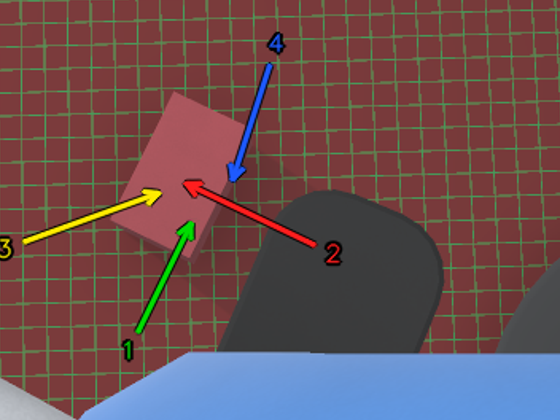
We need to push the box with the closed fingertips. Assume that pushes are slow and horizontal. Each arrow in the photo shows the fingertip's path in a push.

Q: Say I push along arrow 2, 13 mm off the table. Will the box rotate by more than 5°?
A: No
